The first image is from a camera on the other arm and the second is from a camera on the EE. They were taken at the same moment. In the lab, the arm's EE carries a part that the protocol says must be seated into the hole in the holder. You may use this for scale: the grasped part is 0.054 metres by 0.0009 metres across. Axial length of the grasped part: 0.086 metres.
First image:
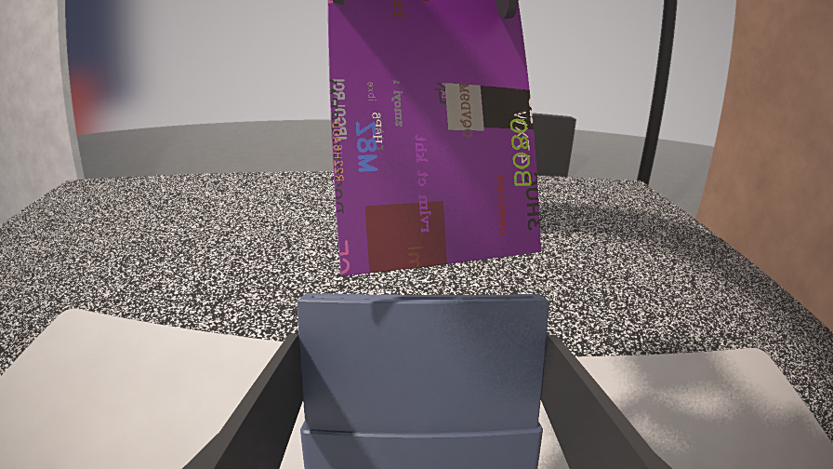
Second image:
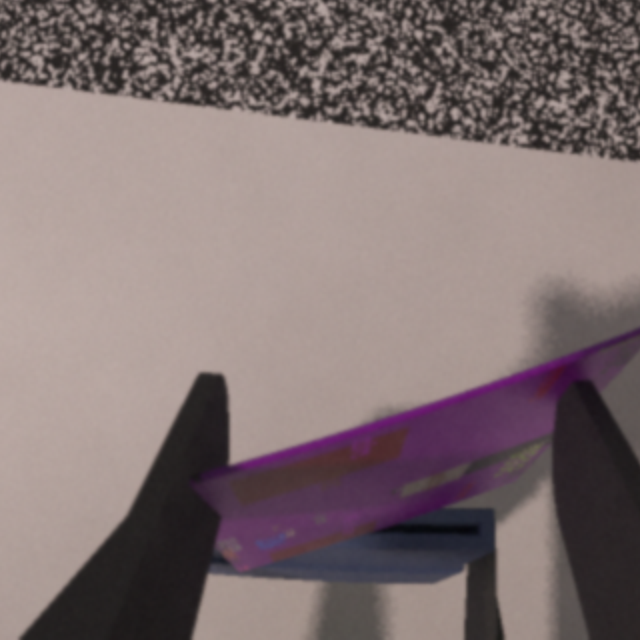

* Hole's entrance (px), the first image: [423, 298]
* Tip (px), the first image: [451, 263]
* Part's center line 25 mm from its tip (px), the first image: [444, 160]
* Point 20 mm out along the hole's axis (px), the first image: [424, 217]
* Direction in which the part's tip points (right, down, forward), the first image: [0.06, 1.00, 0.07]
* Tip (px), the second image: [379, 526]
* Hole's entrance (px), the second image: [339, 526]
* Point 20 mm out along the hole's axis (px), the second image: [349, 511]
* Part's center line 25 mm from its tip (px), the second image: [387, 506]
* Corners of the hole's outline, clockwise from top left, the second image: [200, 511], [477, 524], [477, 534], [199, 521]
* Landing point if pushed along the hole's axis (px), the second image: [373, 532]
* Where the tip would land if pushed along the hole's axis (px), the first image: [450, 299]

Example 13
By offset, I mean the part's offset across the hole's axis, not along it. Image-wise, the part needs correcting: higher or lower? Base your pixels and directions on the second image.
Higher

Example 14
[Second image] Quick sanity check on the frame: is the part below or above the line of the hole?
Below

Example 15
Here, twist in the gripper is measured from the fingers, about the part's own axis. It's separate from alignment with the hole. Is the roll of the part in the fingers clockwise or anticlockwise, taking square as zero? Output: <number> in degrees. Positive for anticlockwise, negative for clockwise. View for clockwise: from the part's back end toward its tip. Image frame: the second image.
20

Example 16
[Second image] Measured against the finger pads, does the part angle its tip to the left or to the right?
Left

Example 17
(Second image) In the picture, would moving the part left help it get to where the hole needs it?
Yes

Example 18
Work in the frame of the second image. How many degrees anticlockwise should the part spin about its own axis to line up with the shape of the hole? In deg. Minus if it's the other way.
-20

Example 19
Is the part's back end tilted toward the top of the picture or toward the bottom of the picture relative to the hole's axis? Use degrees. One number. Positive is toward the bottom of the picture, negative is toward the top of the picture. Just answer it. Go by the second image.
0

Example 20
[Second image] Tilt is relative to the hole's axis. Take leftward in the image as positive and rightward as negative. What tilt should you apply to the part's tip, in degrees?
4°

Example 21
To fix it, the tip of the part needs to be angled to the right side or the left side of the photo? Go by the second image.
It needs to be angled to the left side.

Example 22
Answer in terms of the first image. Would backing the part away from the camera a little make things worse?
No

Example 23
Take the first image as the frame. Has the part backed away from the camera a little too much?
No
